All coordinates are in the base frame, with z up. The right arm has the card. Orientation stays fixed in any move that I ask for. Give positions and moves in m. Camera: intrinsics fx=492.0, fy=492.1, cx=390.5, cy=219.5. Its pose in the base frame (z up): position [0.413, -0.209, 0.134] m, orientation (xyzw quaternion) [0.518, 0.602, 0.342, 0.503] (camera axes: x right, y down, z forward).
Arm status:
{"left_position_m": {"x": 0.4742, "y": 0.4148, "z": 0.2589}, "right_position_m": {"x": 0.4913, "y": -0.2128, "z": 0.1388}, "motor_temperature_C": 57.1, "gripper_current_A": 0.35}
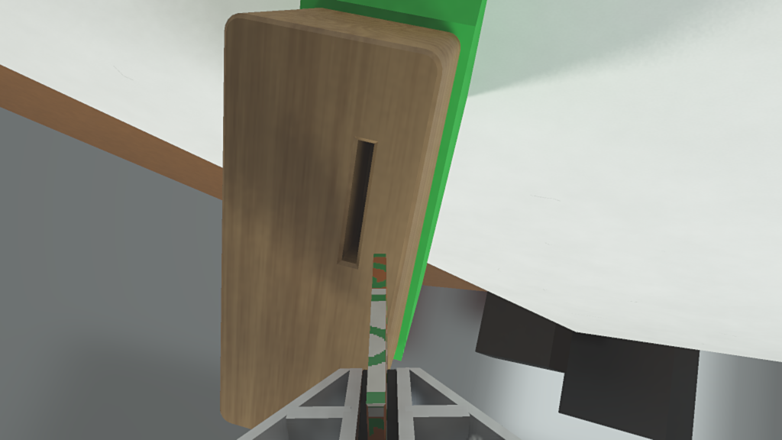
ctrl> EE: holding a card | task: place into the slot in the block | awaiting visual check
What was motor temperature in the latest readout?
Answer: 57.1 C

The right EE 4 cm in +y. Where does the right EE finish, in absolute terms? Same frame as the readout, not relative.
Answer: {"x": 0.4913, "y": -0.1728, "z": 0.1388}

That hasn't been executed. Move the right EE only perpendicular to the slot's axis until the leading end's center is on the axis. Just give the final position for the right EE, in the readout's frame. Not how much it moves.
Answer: {"x": 0.4819, "y": -0.2220, "z": 0.1281}
